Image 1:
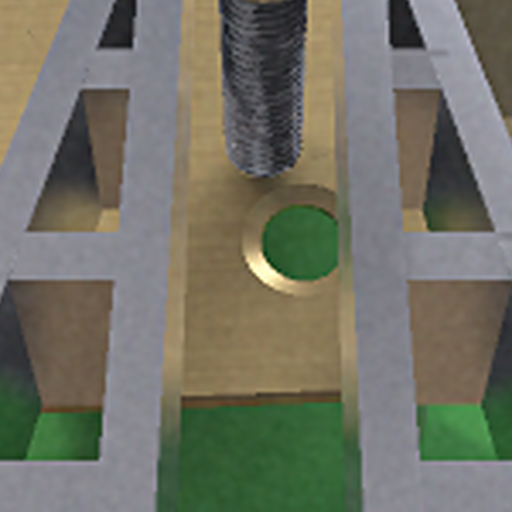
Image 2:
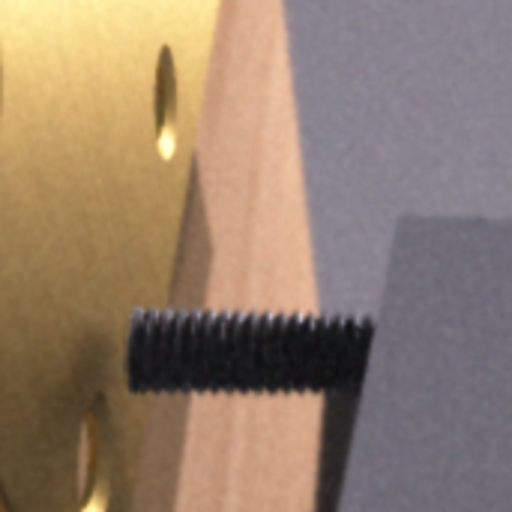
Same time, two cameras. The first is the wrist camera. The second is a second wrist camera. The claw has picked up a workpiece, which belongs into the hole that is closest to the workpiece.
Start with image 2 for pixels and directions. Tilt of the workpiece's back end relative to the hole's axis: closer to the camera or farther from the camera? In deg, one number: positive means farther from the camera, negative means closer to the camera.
0.0
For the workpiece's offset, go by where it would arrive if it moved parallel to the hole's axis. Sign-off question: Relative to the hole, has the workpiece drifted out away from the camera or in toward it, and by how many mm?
Out away from the camera, 2.2 mm
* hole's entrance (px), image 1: [303, 237]
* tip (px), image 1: [263, 145]
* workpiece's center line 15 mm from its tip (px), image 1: [263, 61]
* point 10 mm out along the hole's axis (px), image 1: [305, 186]
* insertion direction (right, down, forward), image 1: [0.00, 0.66, 0.75]
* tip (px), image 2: [131, 350]
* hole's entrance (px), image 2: [96, 460]
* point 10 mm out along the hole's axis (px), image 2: [211, 462]
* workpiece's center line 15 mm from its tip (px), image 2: [300, 353]
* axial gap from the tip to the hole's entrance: 2.2 mm
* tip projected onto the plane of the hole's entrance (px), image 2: [106, 350]
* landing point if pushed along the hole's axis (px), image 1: [263, 157]
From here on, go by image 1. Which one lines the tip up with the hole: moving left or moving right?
right
